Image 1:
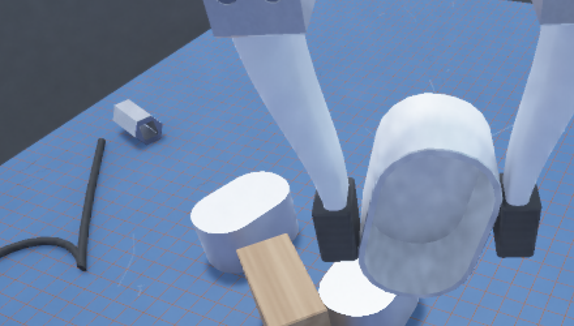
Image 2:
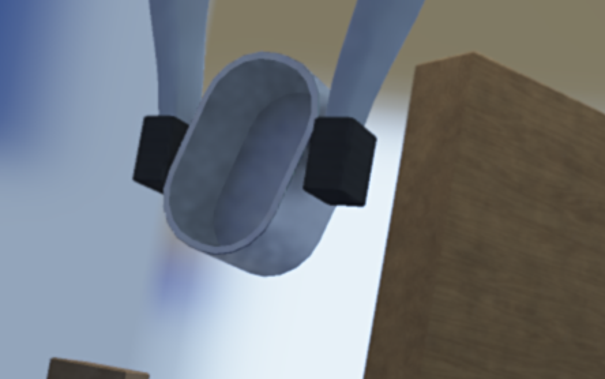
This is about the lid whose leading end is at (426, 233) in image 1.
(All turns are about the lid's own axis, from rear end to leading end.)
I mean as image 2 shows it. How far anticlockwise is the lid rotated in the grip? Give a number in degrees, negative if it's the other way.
-15.9
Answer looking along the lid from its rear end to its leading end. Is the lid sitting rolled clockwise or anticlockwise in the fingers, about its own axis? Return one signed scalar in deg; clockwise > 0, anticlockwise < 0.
-15.9
